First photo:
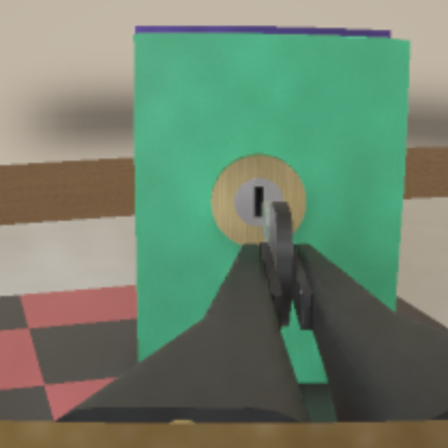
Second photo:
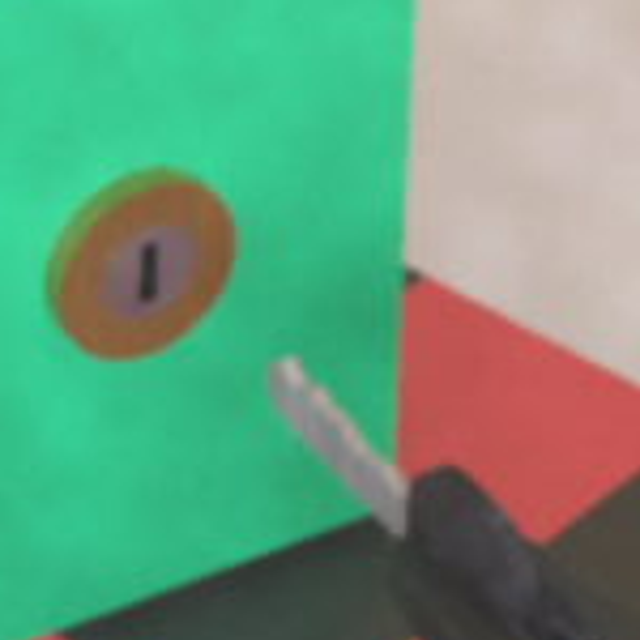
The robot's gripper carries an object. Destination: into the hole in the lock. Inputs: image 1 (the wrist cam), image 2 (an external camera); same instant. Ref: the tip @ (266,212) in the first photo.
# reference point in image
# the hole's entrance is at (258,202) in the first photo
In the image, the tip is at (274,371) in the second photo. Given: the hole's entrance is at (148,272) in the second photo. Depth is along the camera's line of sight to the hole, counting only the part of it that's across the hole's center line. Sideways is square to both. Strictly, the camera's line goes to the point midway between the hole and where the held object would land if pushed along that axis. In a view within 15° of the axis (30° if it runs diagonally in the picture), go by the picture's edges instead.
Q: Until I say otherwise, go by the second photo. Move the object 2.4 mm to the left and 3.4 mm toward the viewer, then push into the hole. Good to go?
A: No. That move goes the wrong way. Move the object 2.4 mm to the left and 3.4 mm away from the viewer. Then slide it straight in.
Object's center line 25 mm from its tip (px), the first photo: (273,237)
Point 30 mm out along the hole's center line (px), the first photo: (265,226)
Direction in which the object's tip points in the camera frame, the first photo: [0.02, -0.30, 0.95]
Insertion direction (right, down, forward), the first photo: [0.00, -0.29, 0.96]
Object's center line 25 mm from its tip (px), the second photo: (378,479)
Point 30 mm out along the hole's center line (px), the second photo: (265,389)
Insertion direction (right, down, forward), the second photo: [-0.50, -0.42, 0.76]
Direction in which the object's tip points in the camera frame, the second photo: [-0.49, -0.43, 0.76]
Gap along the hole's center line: 32.0 mm
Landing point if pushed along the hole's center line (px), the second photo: (148,247)
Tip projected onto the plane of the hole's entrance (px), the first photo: (259,188)
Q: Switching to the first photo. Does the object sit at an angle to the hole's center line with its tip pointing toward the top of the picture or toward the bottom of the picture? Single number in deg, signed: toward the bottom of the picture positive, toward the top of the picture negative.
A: 0
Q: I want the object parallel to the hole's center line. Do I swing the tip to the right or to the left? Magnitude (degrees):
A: 1 deg left
